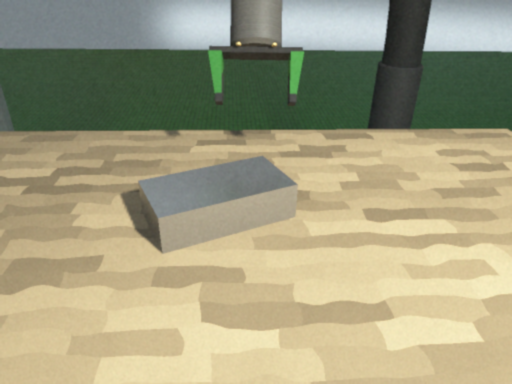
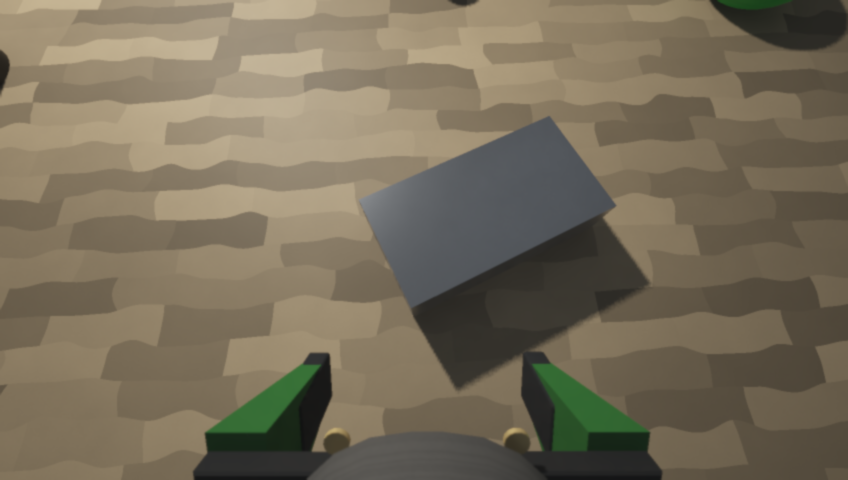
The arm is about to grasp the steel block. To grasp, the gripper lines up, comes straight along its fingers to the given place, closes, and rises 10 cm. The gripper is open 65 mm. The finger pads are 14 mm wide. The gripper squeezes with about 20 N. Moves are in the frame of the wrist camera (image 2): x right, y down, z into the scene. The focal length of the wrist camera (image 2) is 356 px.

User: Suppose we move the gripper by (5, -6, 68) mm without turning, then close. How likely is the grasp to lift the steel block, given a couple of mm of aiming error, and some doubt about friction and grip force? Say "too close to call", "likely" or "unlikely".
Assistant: unlikely

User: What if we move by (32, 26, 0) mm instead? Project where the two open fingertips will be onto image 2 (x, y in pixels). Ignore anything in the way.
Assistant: (424, 449) and (614, 449)

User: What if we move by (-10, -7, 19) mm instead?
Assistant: (317, 340) and (482, 339)
